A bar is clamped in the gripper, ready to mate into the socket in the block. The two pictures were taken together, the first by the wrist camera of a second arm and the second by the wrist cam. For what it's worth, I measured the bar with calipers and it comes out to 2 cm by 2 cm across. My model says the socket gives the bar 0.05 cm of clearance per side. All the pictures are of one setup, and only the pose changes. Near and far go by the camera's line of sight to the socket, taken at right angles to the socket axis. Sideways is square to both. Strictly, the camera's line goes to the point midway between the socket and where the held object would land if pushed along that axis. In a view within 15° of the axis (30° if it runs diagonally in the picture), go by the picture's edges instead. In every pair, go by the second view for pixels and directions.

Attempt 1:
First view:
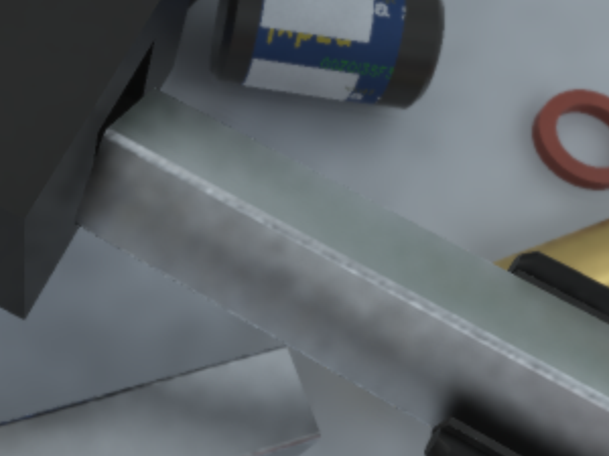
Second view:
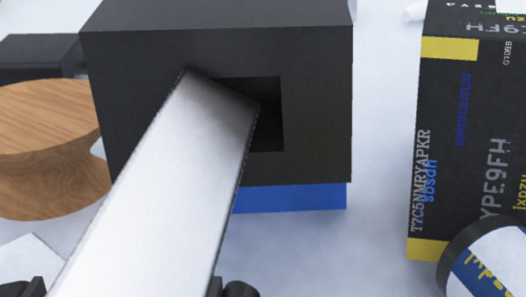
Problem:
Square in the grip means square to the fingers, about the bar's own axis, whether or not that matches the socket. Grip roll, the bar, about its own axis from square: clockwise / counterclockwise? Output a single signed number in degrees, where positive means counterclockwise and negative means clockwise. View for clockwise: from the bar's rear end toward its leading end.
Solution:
-28

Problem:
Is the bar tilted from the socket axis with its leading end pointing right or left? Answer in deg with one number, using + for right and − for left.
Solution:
5

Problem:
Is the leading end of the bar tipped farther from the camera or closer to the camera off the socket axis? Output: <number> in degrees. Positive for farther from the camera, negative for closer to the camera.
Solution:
2

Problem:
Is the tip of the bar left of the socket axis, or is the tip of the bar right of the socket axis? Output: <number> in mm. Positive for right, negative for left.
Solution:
-7.5
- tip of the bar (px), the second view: (207, 119)

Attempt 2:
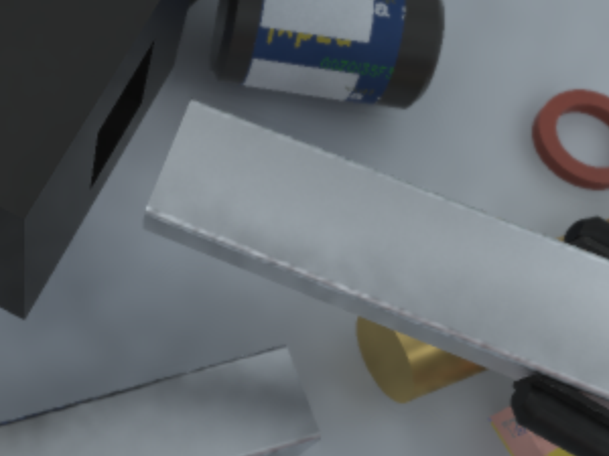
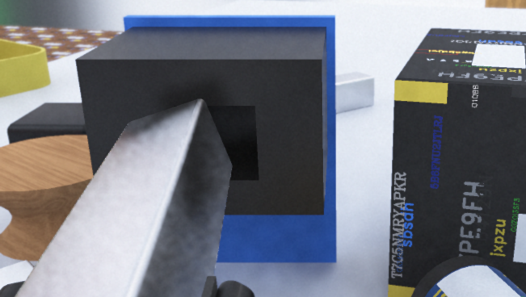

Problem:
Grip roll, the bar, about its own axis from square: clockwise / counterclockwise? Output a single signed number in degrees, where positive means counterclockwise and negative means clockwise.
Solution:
18

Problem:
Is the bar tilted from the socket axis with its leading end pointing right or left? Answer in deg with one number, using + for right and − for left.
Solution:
-5

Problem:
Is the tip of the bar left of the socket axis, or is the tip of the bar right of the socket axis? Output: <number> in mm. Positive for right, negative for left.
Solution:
-7.5
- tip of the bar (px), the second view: (180, 146)

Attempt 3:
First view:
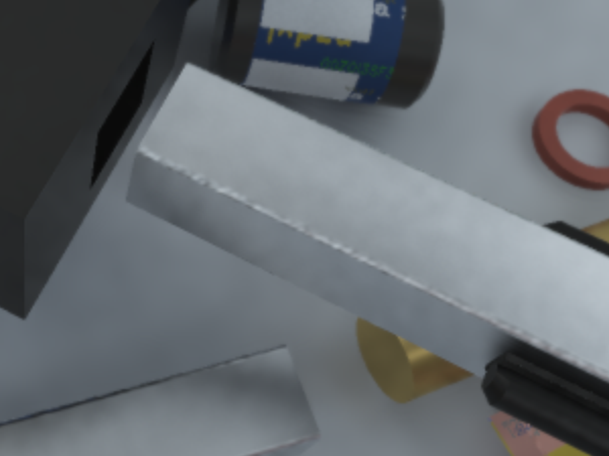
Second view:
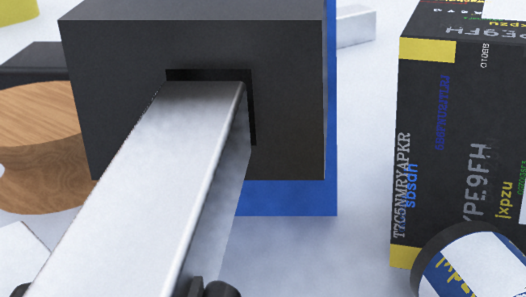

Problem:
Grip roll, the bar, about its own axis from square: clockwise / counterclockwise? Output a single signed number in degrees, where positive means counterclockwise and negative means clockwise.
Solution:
0

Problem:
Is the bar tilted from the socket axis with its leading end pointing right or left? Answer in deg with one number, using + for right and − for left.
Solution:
0

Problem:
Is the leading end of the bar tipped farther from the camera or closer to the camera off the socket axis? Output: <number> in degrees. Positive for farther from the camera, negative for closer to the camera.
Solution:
0

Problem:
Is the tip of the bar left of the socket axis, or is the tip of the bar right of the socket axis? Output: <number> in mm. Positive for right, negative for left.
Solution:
0.0

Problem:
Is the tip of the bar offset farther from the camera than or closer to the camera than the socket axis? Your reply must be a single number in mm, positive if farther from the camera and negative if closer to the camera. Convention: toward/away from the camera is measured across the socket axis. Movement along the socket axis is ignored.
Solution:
0.0
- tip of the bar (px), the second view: (207, 119)

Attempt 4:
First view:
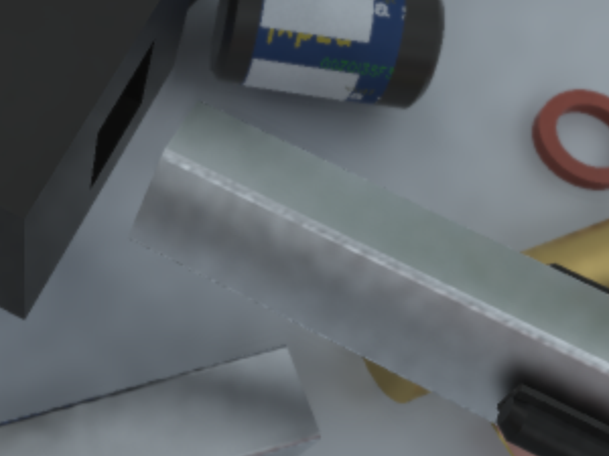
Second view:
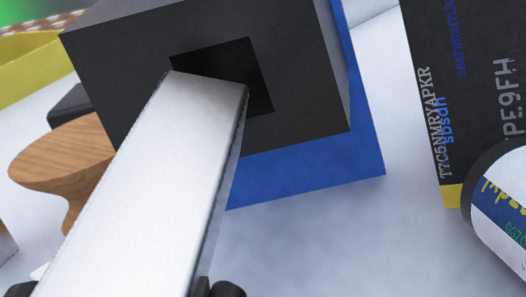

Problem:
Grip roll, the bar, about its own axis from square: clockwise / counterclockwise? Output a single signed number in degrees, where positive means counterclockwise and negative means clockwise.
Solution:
-12

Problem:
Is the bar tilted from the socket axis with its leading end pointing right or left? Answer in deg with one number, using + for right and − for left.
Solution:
-1

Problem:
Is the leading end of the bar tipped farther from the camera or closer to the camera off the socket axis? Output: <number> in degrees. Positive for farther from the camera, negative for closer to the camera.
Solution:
0

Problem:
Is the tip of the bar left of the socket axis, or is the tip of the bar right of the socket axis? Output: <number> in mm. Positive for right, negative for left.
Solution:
-1.5

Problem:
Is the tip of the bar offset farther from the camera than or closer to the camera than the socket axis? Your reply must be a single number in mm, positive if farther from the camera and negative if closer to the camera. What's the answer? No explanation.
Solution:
4.7
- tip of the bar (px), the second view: (203, 115)

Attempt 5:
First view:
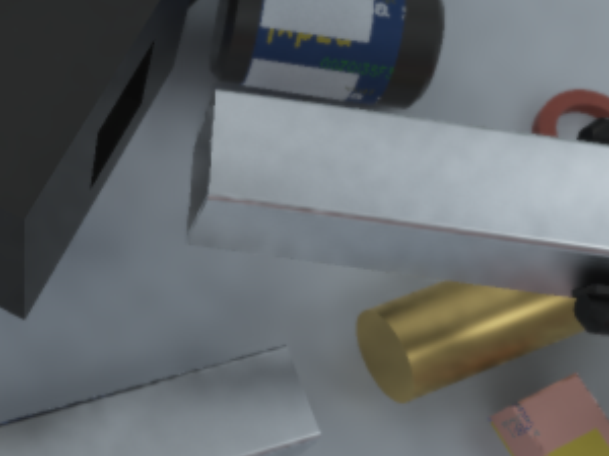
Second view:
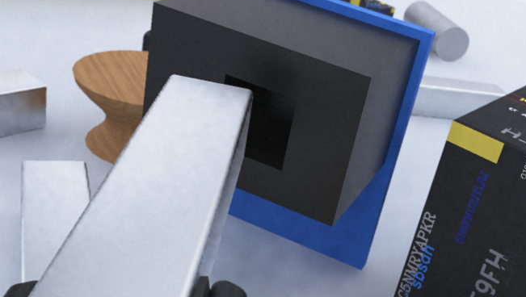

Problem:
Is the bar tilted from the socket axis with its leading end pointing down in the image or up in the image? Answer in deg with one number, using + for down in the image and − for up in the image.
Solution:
-17

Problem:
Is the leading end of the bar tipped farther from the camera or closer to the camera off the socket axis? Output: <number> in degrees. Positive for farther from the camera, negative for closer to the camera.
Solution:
14

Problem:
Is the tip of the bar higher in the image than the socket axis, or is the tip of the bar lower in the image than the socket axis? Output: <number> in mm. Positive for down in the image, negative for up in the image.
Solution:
-6.6

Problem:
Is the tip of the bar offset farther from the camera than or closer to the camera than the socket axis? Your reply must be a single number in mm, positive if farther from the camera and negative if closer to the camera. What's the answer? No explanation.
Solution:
0.2
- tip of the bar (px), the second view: (207, 119)

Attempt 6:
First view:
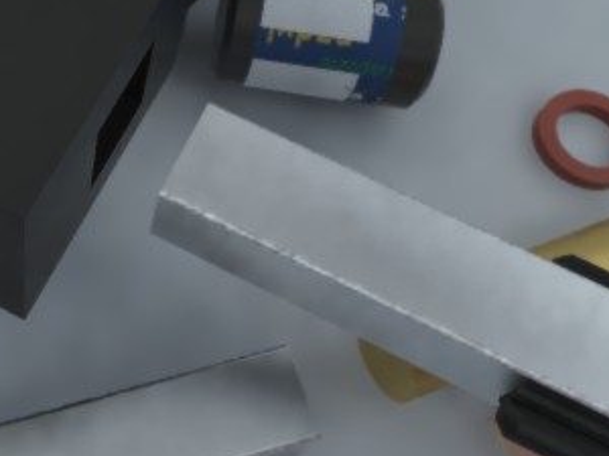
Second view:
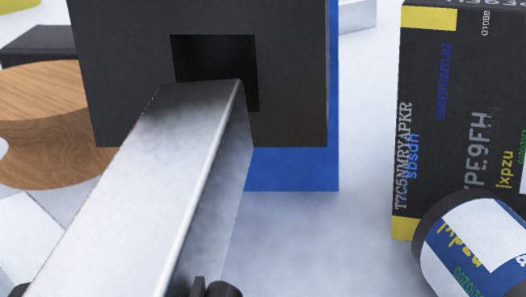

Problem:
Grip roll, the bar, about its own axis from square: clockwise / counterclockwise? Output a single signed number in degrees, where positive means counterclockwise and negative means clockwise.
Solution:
4

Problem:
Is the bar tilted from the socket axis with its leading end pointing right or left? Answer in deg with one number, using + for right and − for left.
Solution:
0

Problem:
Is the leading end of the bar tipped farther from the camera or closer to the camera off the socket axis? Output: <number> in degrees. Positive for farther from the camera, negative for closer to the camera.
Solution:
0

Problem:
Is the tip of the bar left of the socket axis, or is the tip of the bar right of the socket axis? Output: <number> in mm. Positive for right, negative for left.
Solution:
2.7

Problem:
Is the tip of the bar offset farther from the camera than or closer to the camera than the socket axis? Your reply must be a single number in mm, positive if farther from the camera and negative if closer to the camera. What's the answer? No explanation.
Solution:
6.5
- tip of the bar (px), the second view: (207, 119)
